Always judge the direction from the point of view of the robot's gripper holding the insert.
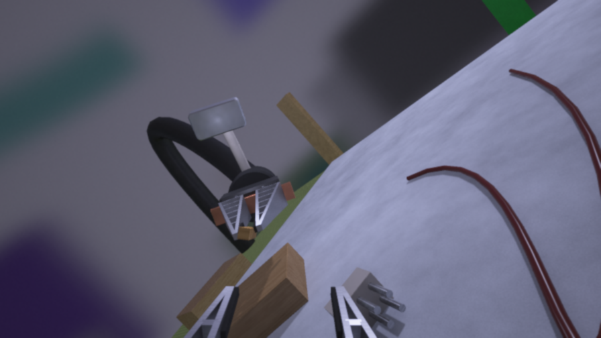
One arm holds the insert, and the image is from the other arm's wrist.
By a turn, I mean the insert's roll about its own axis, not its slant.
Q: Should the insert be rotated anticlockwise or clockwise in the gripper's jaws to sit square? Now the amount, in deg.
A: 27° clockwise
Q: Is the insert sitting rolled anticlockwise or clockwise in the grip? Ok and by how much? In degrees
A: 27° anticlockwise
